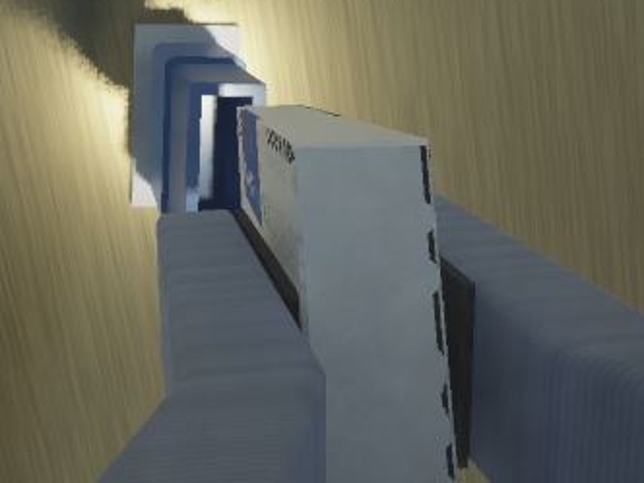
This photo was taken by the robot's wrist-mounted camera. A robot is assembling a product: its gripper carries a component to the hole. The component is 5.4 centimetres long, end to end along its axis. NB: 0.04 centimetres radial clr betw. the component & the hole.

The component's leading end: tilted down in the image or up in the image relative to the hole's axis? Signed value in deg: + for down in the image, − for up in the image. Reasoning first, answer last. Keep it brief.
Leading end at (274, 212)
50 mm back along its center line: (361, 347)
If it were straight, that would be at (465, 459)
The difference has a component of 100.1 px up in the image
At about 9.97 px/mm, that's 100.1 / 9.97 = 10.0 mm
Its tail end leans asin(10.0 / 50) = 12° that way, so its leading end points down in the image
Answer: 12
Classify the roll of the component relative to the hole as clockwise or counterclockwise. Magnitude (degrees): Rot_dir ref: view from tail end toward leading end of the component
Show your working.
Across its leading end, its midline runs from (244, 212) to (305, 212)
Matched to the hole, that would run from (244, 210) to (305, 214)
So it's rolled about 3° counterclockwise
Answer: Counterclockwise, 3°
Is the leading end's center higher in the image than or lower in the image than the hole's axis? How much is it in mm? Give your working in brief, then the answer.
Leading end at (274, 212), hole at (224, 175)
Gap along the axis ≈ 33.7 mm
Pushed straight in, it lands at (225, 148)
Its miss has a component of 26.3 px up in the image
Scale that way ≈ 4.01 px/mm
Offset = 26.3 / 4.01 = 6.6 mm
Answer: Higher, 6.6 mm
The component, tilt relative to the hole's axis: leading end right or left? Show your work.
Leading end at (274, 212)
50 mm back along its center line: (361, 347)
If it were straight, that would be at (465, 459)
The difference has a component of 98.9 px left
At about 10.58 px/mm, that's 98.9 / 10.58 = 9.3 mm
Its tail end leans asin(9.3 / 50) = 11° that way, so its leading end points right
Answer: Right
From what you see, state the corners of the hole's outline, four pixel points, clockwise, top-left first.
(202, 96), (253, 96), (246, 251), (196, 252)
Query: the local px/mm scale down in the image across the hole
4.0
